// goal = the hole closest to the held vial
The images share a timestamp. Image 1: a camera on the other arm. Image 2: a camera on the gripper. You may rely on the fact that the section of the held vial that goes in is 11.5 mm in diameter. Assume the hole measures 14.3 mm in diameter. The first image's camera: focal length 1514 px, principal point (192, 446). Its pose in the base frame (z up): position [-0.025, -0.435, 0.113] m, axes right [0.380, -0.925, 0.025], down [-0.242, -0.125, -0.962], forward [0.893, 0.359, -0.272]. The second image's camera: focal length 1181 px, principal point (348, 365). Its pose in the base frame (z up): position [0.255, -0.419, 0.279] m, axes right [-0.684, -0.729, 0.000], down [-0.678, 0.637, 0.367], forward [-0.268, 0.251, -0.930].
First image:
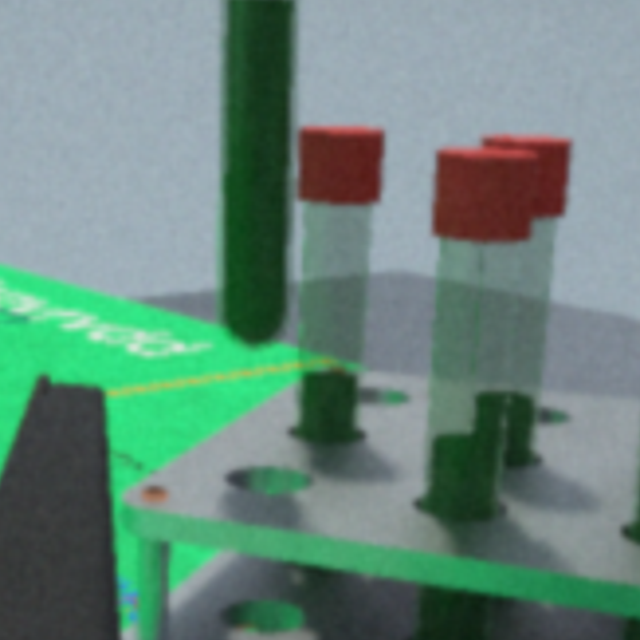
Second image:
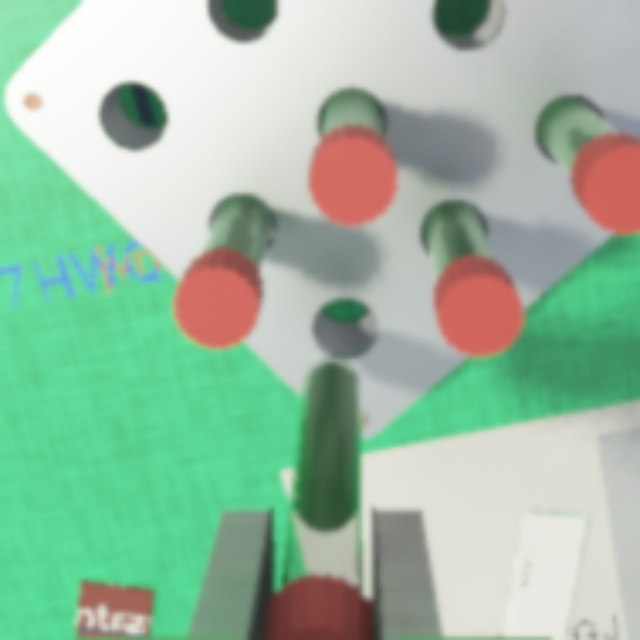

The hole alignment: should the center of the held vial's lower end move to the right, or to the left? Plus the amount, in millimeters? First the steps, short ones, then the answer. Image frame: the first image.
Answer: Tip at (253, 349), hole at (268, 479)
Gap along the axis ≈ 20.7 mm
Pushed straight in, it lands at (249, 476)
Its miss has a component of 19.9 px to the left
Scale that way ≈ 6.27 px/mm
Offset = 19.9 / 6.27 = 3.2 mm
=> Right, 3.2 mm
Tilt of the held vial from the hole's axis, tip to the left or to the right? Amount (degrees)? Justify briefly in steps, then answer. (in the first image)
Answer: Tip at (253, 349)
50 mm back along its center line: (260, 14)
If it were straight, that would be at (265, 14)
The difference has a component of 5.6 px to the left
At about 6.8 px/mm, that's 5.6 / 6.8 = 0.8 mm
Its tail end leans asin(0.8 / 50) = 1° that way, so its tip points to the right
=> Right, 1 degree
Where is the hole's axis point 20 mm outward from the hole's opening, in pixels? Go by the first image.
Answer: (273, 355)
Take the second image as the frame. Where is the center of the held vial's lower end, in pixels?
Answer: (332, 375)
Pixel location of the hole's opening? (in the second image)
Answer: (345, 329)
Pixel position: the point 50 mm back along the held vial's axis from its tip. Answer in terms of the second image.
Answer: (326, 498)
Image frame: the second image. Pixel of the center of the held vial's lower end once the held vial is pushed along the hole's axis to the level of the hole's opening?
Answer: (333, 338)
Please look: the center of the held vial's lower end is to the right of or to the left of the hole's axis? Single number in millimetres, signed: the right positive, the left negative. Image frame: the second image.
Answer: -2.5
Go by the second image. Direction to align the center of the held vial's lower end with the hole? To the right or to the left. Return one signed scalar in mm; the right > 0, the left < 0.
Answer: 2.5
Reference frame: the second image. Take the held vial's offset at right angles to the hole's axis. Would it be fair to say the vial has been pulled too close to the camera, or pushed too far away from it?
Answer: pushed
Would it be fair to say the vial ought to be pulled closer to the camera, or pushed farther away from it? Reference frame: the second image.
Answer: pulled
